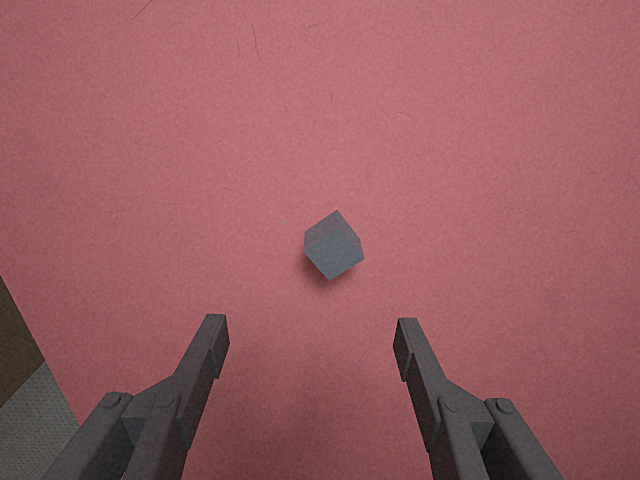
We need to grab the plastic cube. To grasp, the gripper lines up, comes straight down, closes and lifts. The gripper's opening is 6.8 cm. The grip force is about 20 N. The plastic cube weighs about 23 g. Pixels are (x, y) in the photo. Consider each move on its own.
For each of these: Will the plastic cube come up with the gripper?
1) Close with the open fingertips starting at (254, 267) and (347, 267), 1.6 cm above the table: No.
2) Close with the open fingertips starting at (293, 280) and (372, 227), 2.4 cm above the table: Yes.
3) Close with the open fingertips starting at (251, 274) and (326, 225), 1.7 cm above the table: No.
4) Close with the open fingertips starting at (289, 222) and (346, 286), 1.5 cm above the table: Yes.
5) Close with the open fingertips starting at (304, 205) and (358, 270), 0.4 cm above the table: Yes.
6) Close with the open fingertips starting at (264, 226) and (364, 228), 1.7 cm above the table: No.
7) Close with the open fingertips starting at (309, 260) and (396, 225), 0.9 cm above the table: Yes.
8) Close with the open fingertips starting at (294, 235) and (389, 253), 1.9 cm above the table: Yes.
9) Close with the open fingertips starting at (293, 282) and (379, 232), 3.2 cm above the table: No.
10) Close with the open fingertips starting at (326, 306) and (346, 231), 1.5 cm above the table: No.
